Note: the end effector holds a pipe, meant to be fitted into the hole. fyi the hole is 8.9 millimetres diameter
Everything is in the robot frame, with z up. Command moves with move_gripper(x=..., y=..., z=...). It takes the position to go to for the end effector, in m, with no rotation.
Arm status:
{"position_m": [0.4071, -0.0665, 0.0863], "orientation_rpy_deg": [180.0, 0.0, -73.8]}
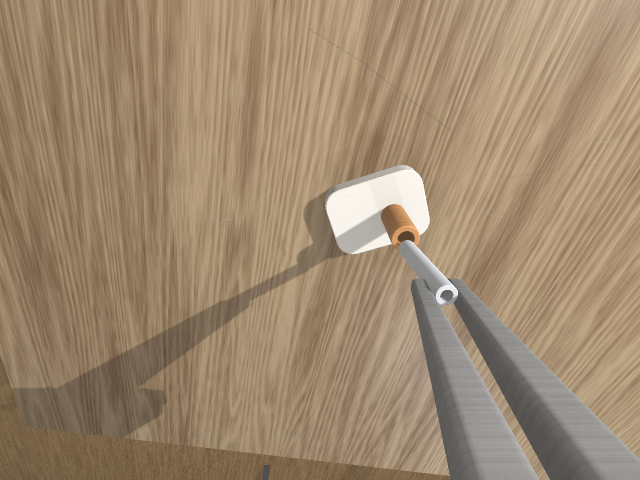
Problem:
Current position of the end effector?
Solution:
[0.4071, -0.0665, 0.0863]
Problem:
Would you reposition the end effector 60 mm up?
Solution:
move_gripper(x=0.4071, y=-0.0665, z=0.1463)
